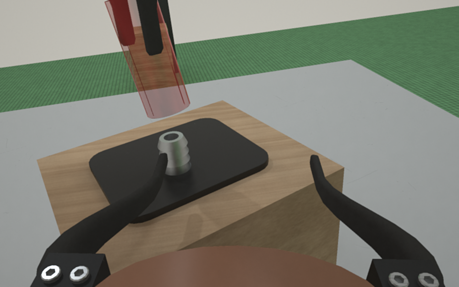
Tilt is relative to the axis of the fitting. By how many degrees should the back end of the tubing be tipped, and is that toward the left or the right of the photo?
8.6°, toward the right.

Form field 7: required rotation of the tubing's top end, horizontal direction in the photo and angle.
Right, 8.6°

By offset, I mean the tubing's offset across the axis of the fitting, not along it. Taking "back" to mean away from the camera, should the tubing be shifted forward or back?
back

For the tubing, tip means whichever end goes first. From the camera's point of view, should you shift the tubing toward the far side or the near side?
The far side

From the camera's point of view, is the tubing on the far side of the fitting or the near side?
The near side

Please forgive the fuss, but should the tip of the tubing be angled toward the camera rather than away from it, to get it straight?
No

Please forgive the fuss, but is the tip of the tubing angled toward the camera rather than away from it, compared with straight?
Yes

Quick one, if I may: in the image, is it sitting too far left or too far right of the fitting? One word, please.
right
